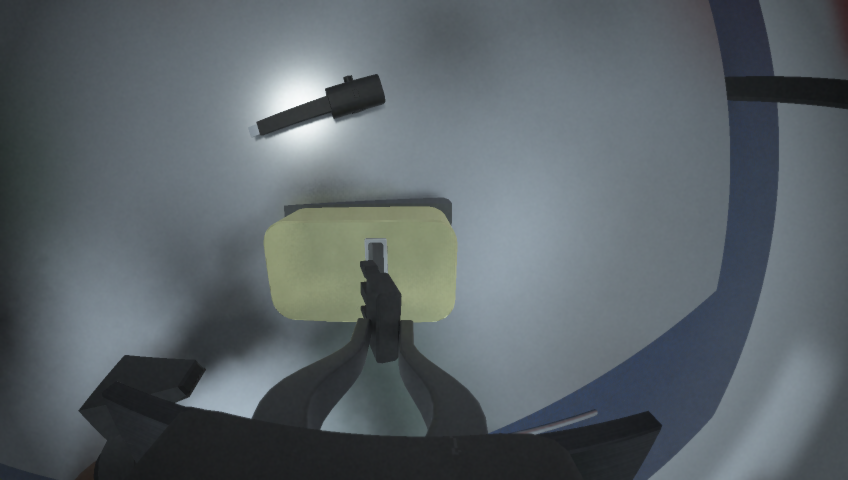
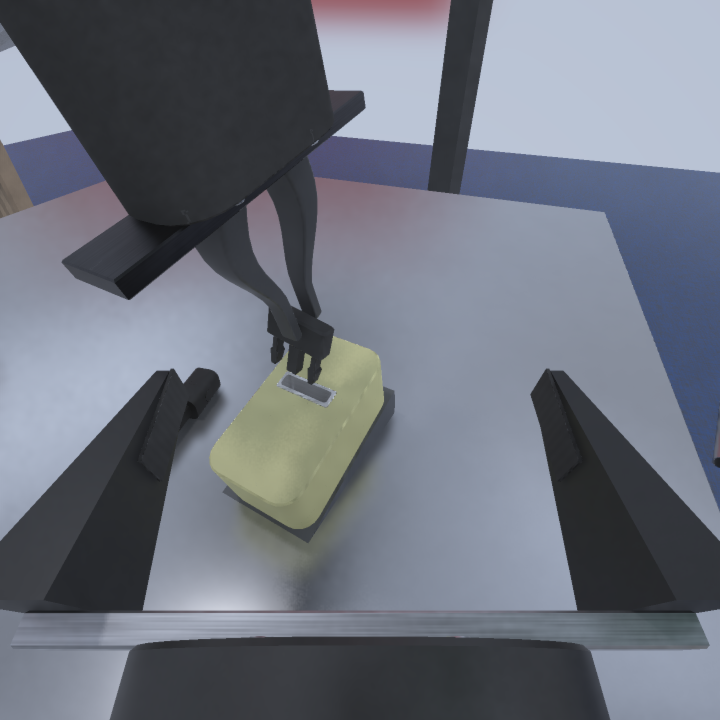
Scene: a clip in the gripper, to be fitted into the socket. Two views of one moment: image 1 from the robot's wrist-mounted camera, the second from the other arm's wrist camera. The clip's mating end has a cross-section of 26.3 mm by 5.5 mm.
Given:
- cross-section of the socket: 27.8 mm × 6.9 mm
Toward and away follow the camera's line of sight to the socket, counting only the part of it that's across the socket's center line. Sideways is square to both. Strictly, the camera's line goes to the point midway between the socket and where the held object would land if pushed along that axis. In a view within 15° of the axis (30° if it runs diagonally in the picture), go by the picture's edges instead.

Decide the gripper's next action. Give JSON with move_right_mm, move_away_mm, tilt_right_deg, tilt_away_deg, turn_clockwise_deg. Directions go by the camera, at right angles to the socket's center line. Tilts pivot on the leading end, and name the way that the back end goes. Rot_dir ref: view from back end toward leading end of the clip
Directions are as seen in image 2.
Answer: {"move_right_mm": 2.1, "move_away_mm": 1.3, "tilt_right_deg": -21, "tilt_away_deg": -7, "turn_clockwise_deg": -2}
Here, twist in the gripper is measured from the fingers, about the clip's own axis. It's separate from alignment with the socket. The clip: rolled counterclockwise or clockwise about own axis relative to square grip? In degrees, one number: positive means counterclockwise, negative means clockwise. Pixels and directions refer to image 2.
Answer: -1
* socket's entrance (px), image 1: [376, 271]
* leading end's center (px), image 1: [366, 286]
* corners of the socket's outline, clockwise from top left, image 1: [367, 242], [383, 242], [385, 298], [370, 298]
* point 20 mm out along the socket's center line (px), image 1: [372, 288]
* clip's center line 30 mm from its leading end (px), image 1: [388, 330]
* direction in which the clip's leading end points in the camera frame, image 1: [-0.38, -0.37, 0.85]
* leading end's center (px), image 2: [294, 370]
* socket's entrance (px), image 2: [305, 388]
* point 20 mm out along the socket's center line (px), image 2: [297, 364]
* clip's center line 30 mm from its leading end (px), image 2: [301, 317]
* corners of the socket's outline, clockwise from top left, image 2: [287, 373], [332, 392], [325, 403], [279, 383]
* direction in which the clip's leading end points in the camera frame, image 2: [-0.20, 0.77, 0.61]
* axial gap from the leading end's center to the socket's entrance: 18.2 mm
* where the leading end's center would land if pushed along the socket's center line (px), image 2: [302, 391]
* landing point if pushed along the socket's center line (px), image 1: [371, 270]
